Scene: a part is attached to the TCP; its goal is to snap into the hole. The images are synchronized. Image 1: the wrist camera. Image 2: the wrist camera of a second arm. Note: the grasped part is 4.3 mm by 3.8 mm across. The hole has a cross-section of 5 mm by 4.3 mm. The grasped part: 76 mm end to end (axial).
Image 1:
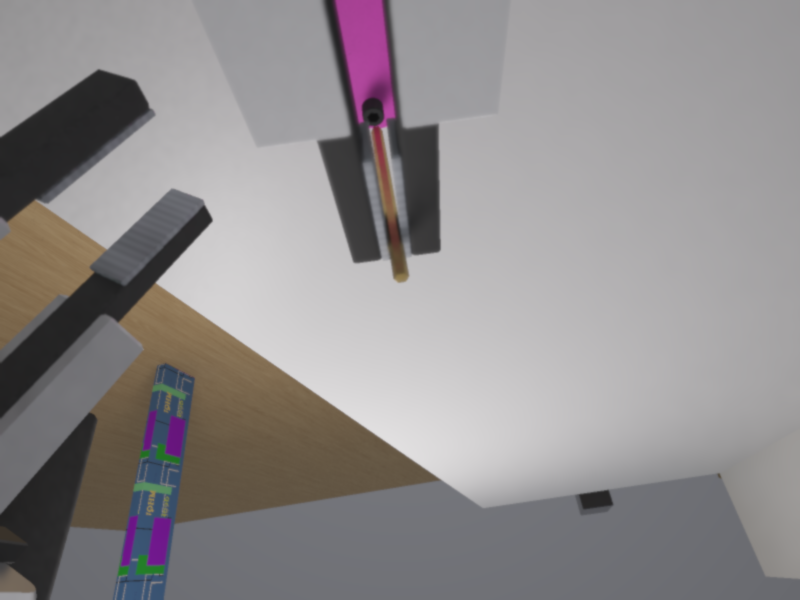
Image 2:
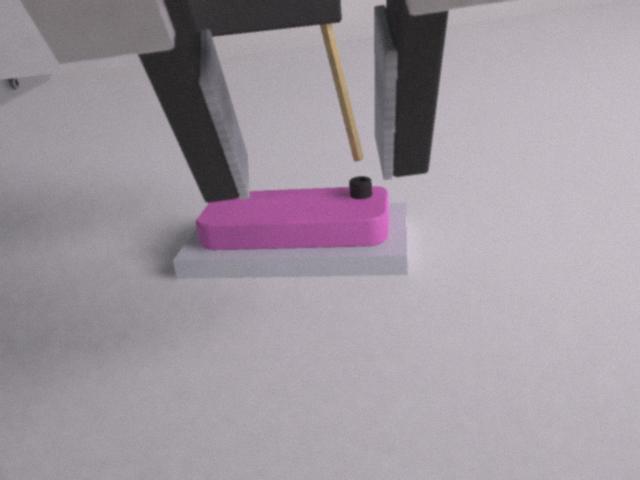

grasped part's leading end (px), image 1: (376, 130)
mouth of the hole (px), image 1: (373, 117)
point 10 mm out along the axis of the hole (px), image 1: (375, 135)
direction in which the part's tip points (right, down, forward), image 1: [-0.12, -0.75, 0.65]
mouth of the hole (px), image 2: (360, 179)
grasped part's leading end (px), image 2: (358, 159)
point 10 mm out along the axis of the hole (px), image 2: (358, 153)
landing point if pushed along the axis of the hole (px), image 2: (360, 179)
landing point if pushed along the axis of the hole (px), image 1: (375, 117)
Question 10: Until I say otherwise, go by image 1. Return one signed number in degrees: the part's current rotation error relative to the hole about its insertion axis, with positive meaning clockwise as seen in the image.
-12.3
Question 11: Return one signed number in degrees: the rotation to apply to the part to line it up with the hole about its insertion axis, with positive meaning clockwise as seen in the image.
12.3
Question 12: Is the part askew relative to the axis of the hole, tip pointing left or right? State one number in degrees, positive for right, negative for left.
-1.5
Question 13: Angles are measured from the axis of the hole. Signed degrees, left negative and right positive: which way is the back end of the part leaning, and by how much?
+1.5°
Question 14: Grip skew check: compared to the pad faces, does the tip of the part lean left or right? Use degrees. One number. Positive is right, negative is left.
-1.9
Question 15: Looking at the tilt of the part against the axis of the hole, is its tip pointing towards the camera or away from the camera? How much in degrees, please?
away, 9.3°
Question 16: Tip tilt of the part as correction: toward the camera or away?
As correction, the tip should be tilted 9.3° toward the camera.
